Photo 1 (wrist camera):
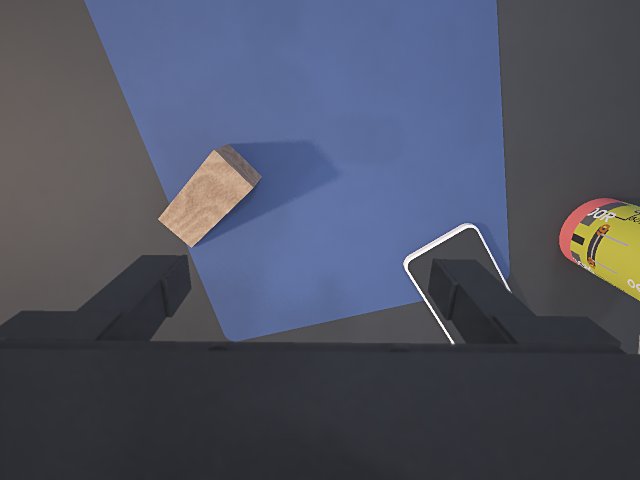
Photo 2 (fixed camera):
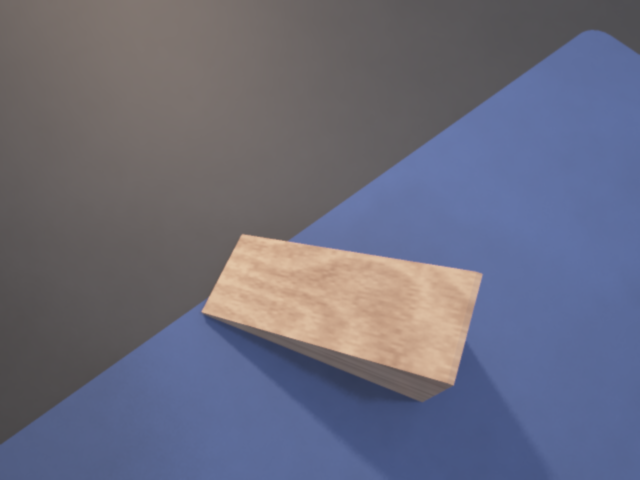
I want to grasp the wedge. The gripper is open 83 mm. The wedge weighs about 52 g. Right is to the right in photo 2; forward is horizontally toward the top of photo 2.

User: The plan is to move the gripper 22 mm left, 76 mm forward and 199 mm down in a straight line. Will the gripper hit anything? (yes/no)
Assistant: yes
